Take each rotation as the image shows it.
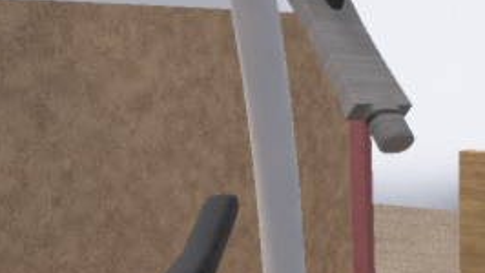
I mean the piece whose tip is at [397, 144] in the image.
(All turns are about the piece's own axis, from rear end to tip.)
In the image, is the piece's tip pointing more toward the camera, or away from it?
Toward
